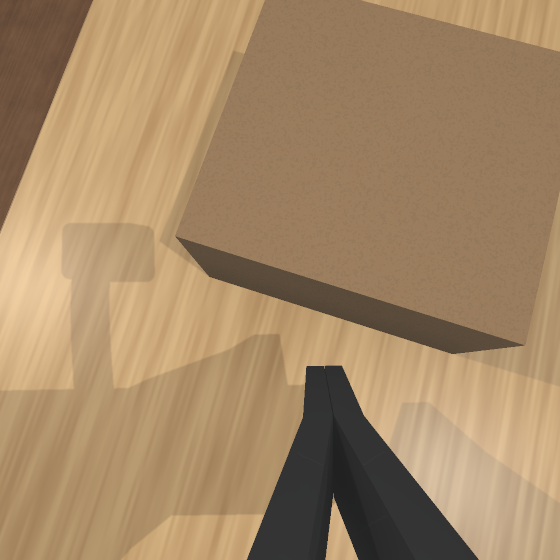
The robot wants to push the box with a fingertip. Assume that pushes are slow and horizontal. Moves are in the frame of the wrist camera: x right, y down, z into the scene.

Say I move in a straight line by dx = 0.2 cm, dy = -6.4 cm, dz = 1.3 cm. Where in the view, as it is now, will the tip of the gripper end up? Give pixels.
(325, 198)

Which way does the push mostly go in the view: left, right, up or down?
up

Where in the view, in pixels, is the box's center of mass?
(371, 183)

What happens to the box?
It slides, and turns clockwise by about 15° (seen from above).

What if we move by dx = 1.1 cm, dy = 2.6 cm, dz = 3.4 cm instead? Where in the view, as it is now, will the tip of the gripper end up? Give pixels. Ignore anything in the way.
(344, 446)

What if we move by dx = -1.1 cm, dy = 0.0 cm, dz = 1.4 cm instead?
(288, 390)
